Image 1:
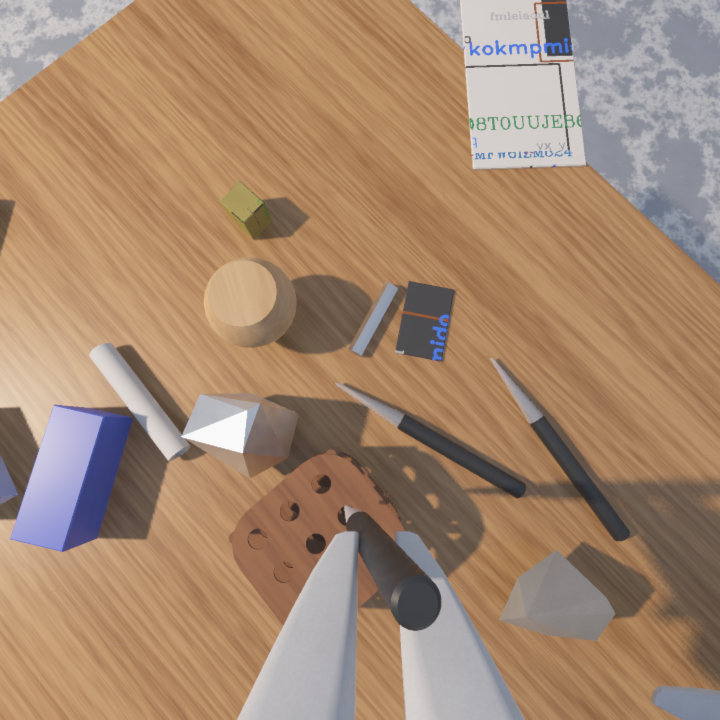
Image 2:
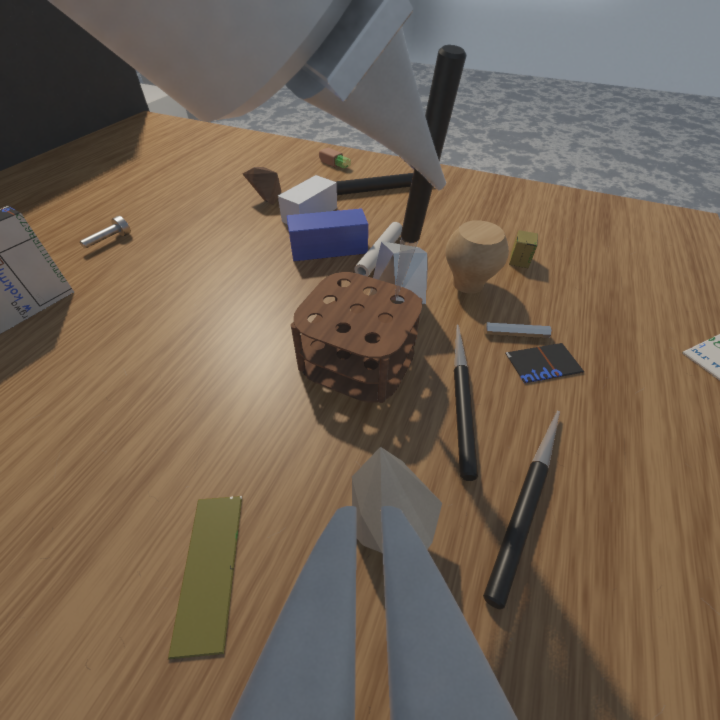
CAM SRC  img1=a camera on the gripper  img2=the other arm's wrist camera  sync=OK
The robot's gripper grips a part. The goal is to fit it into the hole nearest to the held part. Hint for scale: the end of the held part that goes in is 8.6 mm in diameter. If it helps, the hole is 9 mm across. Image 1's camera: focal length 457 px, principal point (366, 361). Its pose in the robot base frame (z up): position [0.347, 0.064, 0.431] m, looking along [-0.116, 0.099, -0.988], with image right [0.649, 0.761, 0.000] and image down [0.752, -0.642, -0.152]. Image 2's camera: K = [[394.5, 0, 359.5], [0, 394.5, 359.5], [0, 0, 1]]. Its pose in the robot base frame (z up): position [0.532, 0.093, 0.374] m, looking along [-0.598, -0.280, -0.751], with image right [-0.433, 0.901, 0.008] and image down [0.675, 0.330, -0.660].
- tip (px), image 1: (346, 507)
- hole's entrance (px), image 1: (347, 515)
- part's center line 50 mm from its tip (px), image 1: (363, 530)
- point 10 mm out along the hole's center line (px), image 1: (346, 520)
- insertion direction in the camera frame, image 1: [0.00, 0.15, 0.99]
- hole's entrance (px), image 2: (385, 317)
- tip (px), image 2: (396, 296)
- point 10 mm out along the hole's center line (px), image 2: (386, 304)
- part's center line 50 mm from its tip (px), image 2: (413, 222)
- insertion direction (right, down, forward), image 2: [-0.01, 0.66, 0.75]
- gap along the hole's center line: 14 mm
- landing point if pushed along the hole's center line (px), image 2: (394, 314)
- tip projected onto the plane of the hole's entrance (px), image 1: (347, 502)
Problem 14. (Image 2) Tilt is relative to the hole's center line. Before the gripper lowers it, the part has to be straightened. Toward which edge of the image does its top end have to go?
Left
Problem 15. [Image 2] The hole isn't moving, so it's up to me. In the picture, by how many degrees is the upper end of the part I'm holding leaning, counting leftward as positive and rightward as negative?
-5°
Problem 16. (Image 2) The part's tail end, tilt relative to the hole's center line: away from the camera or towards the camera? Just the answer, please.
towards
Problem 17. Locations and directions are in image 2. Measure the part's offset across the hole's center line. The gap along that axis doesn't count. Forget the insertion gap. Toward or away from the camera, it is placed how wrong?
Too far away from the camera
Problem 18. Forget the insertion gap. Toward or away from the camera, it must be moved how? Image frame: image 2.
Toward the camera
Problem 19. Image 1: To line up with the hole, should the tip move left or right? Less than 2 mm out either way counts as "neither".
neither
